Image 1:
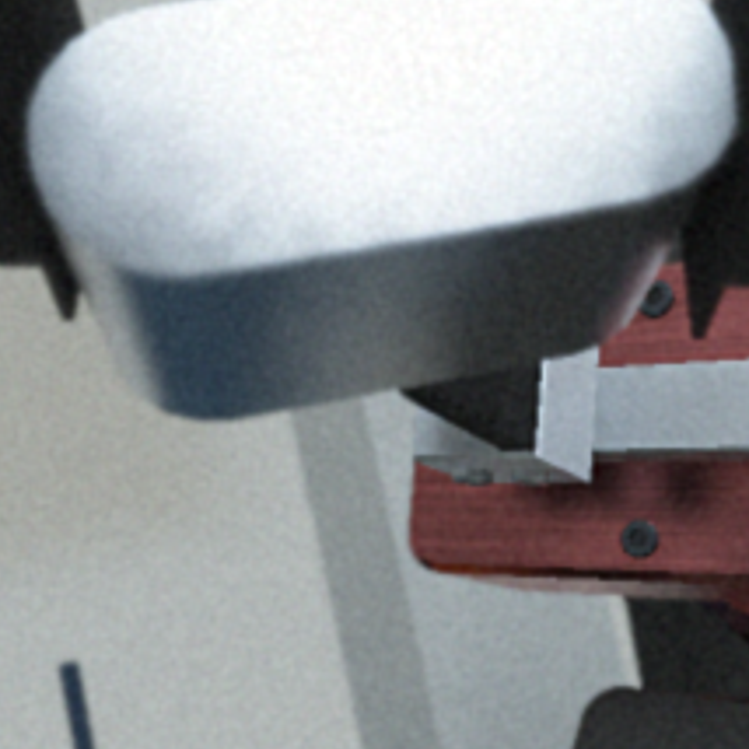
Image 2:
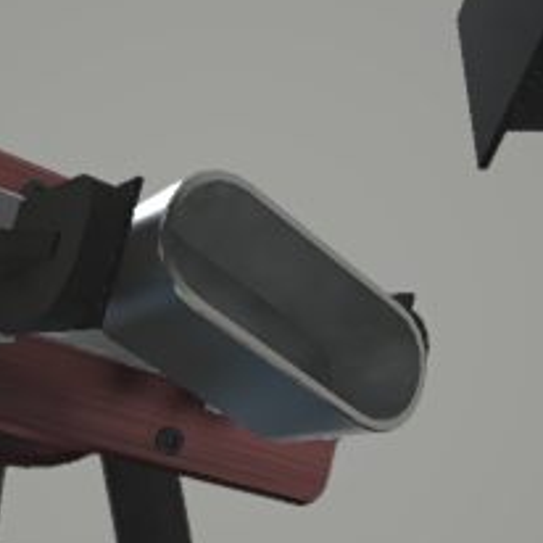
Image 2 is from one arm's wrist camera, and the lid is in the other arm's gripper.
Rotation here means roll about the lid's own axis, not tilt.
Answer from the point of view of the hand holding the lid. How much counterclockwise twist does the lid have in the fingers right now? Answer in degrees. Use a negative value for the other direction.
+15
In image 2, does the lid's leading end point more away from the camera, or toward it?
toward
